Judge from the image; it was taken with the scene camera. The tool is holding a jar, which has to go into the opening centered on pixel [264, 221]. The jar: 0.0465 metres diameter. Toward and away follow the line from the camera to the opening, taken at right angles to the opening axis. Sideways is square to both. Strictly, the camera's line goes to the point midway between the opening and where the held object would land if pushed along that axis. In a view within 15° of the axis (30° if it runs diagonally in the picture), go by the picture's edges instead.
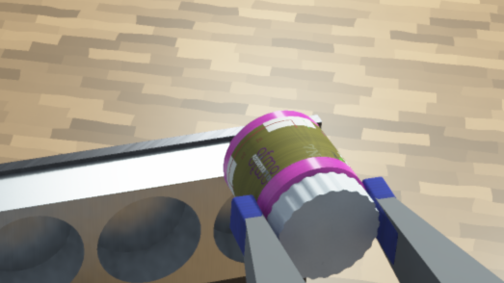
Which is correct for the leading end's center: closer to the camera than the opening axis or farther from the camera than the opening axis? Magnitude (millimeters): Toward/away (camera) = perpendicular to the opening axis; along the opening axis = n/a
closer, 35 mm
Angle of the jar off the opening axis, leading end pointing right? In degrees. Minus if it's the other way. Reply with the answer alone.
-2
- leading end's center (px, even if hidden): (271, 153)
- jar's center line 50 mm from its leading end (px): (319, 222)
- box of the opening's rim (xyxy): [213, 177, 314, 263]
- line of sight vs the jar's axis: 42°
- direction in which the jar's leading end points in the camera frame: [-0.27, -0.50, 0.82]
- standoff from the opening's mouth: 3 mm
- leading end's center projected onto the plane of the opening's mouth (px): (268, 149)
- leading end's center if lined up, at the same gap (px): (266, 225)
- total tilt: 2°
